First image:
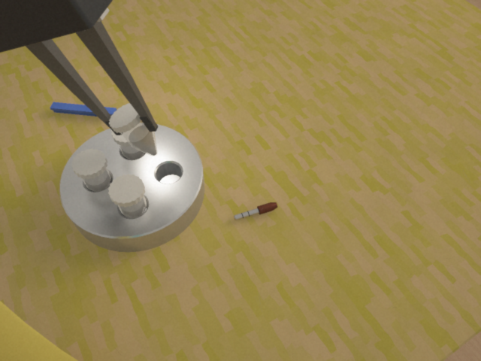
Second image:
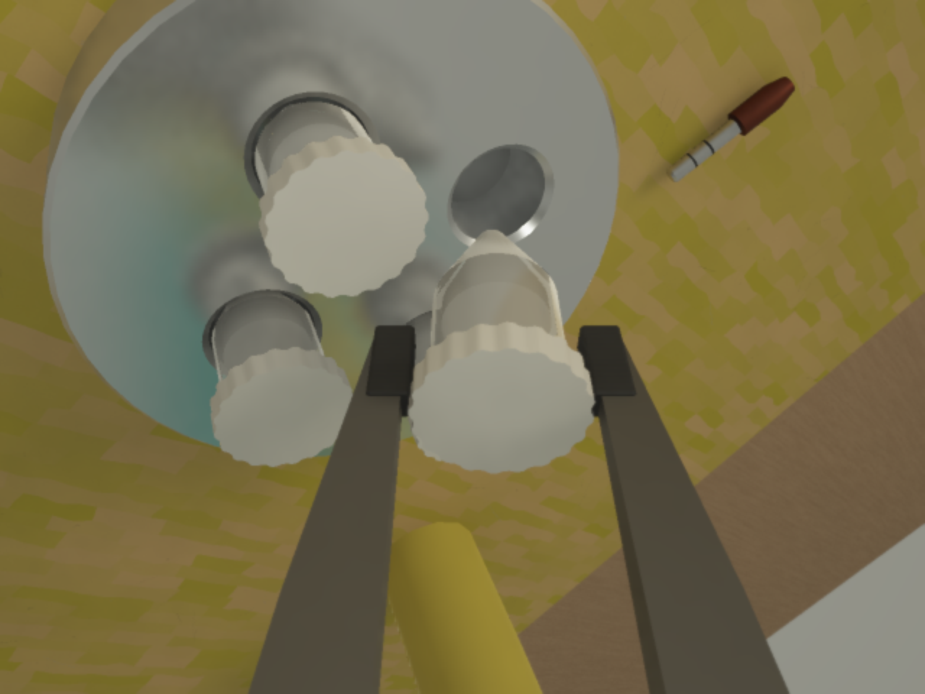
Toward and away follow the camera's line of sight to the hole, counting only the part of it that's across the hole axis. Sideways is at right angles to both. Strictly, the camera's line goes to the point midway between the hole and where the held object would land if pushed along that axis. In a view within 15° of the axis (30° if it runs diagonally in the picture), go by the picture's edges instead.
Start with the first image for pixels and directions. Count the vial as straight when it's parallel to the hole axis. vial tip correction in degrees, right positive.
-19
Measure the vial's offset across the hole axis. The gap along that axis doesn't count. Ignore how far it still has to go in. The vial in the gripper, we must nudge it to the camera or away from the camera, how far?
To the camera, 10.3 mm.
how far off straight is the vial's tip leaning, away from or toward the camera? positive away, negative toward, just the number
-11°
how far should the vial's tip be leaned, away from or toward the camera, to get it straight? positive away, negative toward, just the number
+11°
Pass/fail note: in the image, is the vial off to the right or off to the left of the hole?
Off to the left
